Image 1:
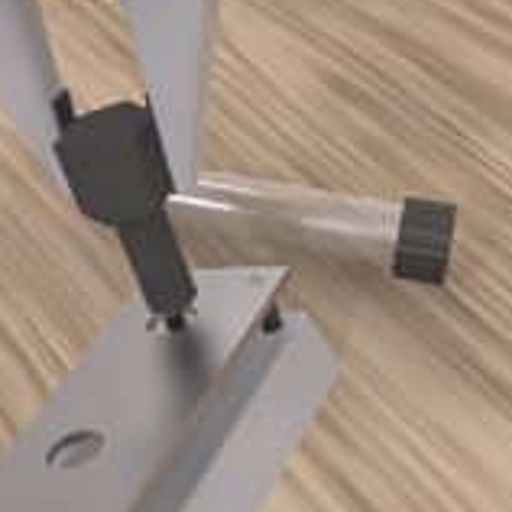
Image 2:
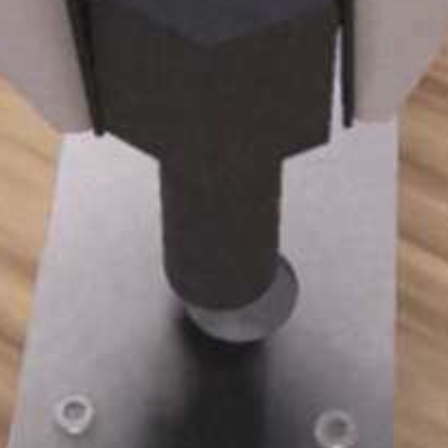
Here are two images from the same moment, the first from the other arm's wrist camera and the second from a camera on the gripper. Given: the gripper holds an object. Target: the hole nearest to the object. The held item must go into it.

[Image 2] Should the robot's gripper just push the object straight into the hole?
Not yet. Tilt the object's rear end 4° toward the viewer, pivoting on its tip. Shift the object 2.0 mm to the right. Then slide it straight in.
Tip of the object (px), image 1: (172, 298)
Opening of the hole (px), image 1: (171, 319)
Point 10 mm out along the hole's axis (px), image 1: (158, 281)
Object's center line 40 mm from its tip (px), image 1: (109, 142)
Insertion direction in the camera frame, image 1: [0.29, 0.86, 0.43]
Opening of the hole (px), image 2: (240, 288)
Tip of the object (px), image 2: (220, 261)
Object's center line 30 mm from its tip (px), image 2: (220, 61)
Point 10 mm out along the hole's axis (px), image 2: (241, 237)
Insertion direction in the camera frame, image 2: [-0.03, 0.62, 0.78]
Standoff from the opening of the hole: 5.4 mm
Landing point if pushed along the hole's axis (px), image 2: (221, 289)
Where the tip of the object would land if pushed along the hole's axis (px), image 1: (179, 319)
